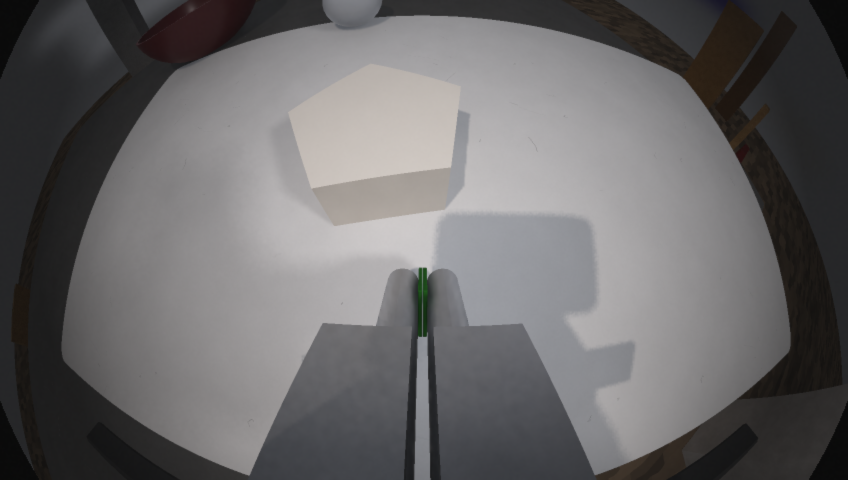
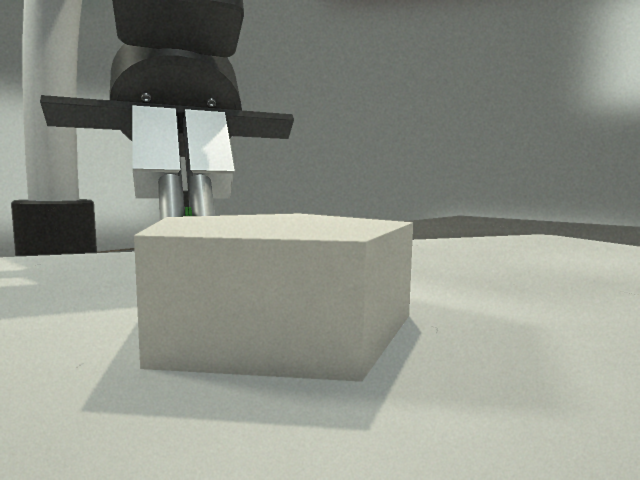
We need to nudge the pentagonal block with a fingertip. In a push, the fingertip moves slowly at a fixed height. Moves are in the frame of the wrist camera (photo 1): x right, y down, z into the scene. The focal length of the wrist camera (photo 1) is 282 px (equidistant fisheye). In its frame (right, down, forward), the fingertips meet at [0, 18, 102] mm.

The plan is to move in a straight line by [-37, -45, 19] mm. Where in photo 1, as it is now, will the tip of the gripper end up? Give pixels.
[340, 178]

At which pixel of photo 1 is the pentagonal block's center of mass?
[378, 137]

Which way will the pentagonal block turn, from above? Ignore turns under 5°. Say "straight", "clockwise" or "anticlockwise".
clockwise

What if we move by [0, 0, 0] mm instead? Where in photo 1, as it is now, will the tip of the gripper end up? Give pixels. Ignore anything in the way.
[422, 289]

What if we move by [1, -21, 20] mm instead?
[424, 232]

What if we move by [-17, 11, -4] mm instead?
[374, 319]
